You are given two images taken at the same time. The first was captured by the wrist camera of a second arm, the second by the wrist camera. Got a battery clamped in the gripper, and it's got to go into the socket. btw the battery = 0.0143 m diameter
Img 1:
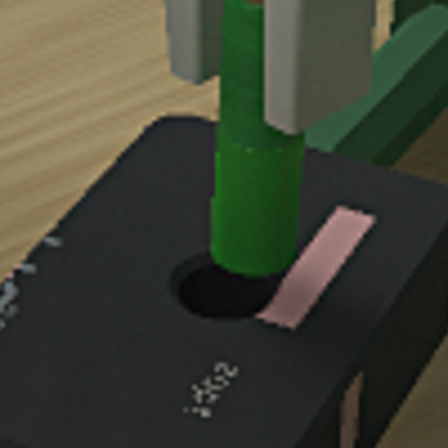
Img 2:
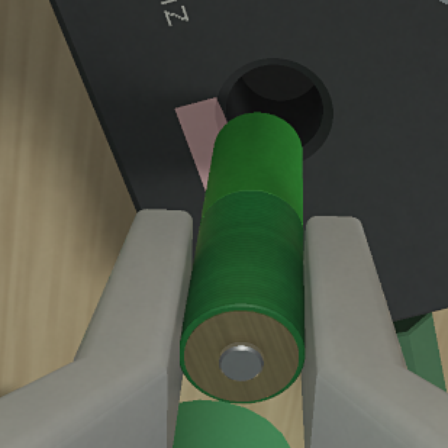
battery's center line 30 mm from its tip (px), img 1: [263, 99]
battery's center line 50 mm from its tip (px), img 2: [241, 357]
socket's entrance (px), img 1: [225, 284]
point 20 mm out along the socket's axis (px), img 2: [268, 166]
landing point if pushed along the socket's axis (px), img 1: [252, 279]
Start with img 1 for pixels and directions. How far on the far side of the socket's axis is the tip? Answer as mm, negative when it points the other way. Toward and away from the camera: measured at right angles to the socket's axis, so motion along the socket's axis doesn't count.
1.6
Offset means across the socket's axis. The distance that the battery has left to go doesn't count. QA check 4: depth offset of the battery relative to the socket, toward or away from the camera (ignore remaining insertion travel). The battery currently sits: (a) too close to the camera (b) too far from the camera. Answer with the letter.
b
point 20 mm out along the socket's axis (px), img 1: [228, 189]
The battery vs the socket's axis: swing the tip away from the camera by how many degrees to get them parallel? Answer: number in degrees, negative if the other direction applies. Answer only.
3.0
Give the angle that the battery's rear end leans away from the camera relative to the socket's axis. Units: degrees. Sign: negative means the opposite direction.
3.0
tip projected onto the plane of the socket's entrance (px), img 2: [260, 137]
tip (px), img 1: [253, 253]
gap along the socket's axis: 5.7 mm
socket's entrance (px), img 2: [274, 114]
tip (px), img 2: [258, 151]
